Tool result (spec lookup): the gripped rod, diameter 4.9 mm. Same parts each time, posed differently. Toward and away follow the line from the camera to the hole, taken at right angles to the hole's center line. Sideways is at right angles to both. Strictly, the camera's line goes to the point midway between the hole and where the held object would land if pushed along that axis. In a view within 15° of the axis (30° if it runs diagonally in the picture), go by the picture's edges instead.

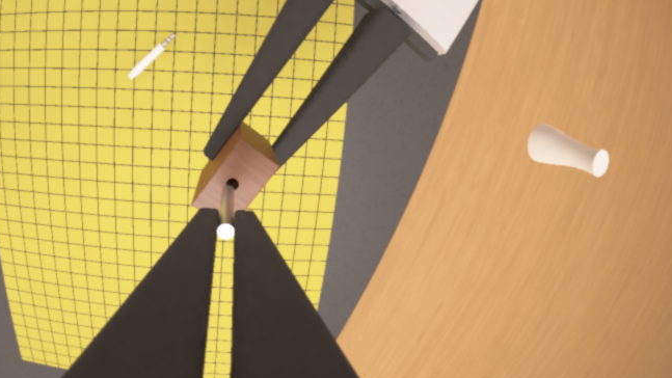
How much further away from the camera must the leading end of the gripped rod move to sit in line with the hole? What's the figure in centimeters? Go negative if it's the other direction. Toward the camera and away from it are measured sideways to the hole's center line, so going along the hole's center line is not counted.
-0.28
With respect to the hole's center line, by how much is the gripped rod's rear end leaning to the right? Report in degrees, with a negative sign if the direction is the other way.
0
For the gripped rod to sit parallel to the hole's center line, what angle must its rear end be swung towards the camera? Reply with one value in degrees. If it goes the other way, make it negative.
0

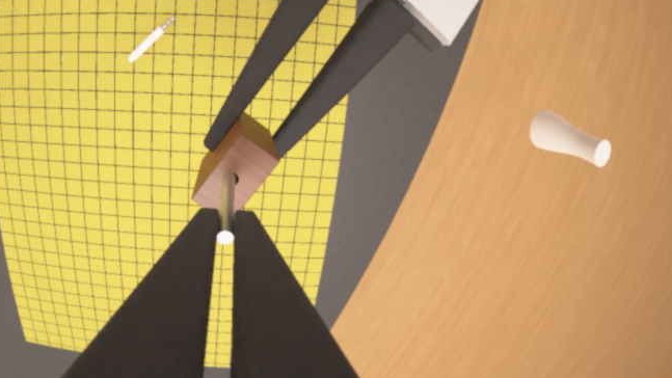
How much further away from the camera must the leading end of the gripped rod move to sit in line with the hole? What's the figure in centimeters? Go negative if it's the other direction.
0.07
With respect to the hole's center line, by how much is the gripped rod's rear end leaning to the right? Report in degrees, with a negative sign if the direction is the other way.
0
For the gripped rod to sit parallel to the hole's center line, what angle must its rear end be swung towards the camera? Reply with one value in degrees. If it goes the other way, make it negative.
8

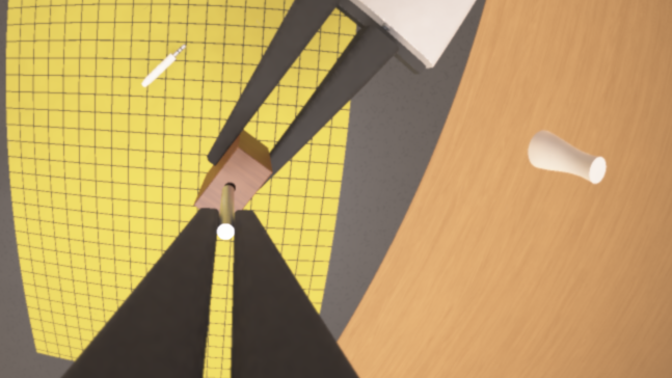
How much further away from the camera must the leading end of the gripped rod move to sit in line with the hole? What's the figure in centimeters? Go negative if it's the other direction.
0.42
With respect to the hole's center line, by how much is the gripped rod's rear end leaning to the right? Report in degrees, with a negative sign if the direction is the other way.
2

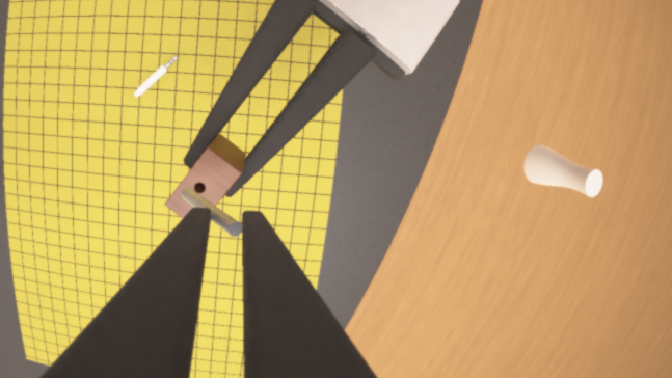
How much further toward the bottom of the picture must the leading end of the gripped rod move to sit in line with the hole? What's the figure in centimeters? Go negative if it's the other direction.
0.34
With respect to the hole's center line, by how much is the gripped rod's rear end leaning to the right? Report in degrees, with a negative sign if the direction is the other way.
32
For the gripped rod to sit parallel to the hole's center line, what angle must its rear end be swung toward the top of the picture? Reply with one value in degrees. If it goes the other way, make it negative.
3

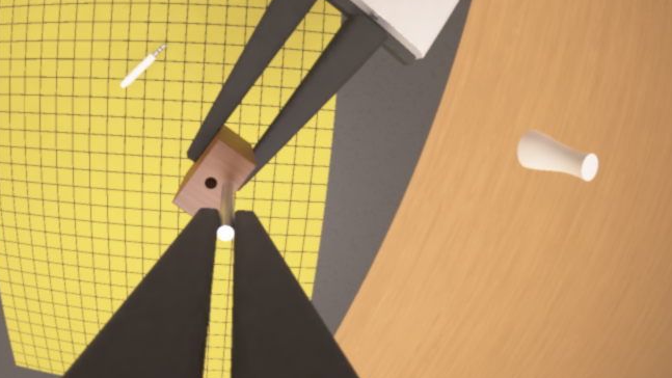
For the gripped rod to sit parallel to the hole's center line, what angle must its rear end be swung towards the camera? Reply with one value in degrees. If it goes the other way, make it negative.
5

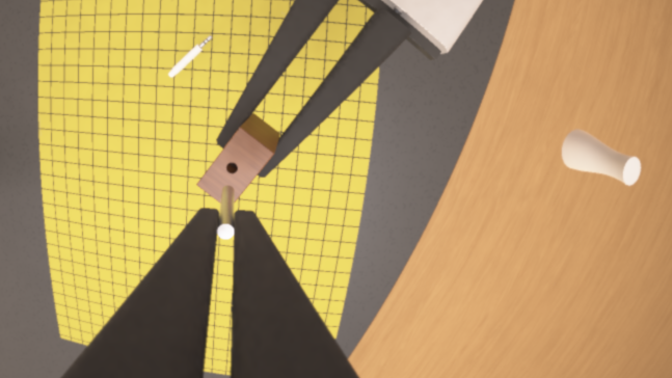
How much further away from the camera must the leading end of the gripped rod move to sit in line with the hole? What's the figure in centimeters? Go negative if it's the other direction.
-0.25
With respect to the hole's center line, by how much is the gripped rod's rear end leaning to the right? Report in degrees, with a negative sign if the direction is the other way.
8

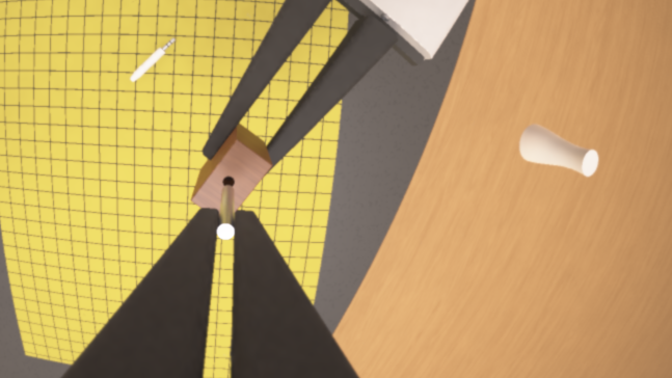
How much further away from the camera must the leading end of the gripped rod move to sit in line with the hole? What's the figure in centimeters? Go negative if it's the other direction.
0.00
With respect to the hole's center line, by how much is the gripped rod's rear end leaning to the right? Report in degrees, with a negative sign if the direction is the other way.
0
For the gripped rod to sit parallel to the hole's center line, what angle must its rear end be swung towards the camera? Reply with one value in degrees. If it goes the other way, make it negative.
0

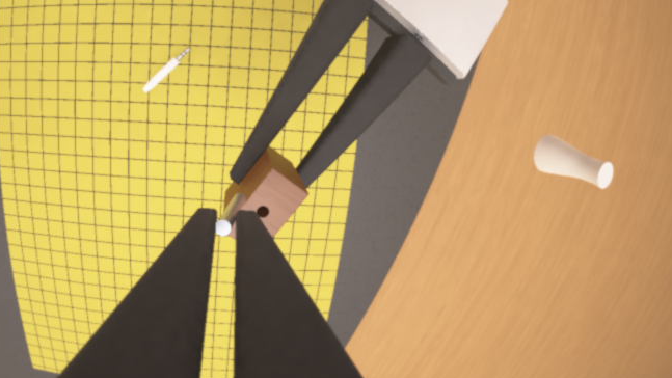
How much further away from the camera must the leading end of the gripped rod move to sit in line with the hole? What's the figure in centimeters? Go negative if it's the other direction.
0.67
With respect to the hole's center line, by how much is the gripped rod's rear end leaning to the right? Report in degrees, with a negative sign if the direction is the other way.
-7
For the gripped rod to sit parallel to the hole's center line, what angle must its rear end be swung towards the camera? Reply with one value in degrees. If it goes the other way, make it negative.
-7
